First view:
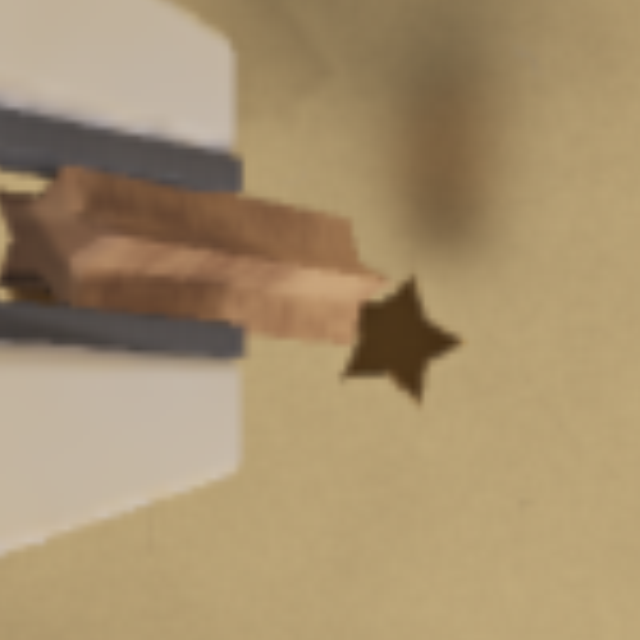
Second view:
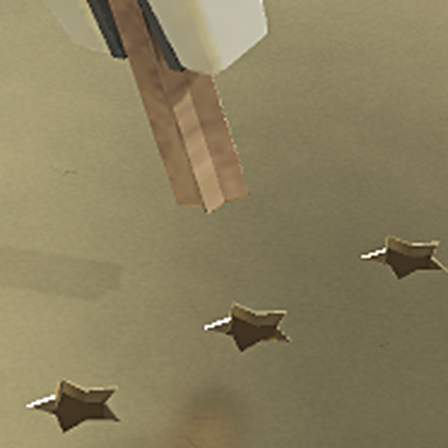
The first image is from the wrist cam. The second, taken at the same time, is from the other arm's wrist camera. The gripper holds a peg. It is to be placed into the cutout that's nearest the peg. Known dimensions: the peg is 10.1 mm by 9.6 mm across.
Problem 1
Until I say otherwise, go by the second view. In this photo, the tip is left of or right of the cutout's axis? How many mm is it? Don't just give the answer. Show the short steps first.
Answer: Tip at (216, 197), cutout at (251, 326)
Gap along the axis ≈ 16.4 mm
Pushed straight in, it lands at (214, 301)
Its miss has a component of 37.8 px left
Scale that way ≈ 7.38 px/mm
Offset = 37.8 / 7.38 = 5.1 mm
Final answer: Left, 5.1 mm
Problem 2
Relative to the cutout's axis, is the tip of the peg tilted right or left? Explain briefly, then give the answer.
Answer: Tip at (216, 197)
10 mm back along its center line: (195, 131)
If it were straight, that would be at (218, 131)
The difference has a component of 23.1 px left
At about 7.7 px/mm, that's 23.1 / 7.7 = 3.0 mm
Its rear end leans asin(3.0 / 10) = 17° that way, so its tip points right
Final answer: Right
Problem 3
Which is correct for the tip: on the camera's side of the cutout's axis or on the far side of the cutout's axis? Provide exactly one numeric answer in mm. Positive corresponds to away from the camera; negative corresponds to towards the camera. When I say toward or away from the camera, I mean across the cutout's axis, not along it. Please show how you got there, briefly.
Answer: The second view: tip at (216, 197), cutout at (251, 326)
The first view: tip at (335, 282), cutout at (394, 339)
Let g be the gap along the axis, d the offset away from the second view's camera, and s the offset to the right in the second view
s ≈ -5.1 mm
In the second view it looks 16.9 mm out along the axis: 0.83 g + 0.55 d + 0.01 s = 16.9
In the first view it looks 0.9 mm out along the axis: 0.33 g - 0.93 d - 0.19 s = 0.9
Solving: g = 16.5 mm, d = 5.9 mm
Final answer: +5.9
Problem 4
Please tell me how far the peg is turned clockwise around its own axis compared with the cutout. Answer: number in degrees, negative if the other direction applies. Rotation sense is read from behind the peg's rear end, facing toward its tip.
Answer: -3
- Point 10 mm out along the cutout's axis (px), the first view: (362, 363)
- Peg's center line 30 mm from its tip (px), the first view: (118, 248)
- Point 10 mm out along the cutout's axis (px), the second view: (253, 263)
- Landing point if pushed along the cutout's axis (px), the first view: (390, 250)
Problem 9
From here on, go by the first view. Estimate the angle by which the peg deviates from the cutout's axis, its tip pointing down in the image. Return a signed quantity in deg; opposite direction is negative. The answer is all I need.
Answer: +14
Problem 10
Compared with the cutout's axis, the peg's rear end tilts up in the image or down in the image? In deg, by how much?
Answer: Up, 14°
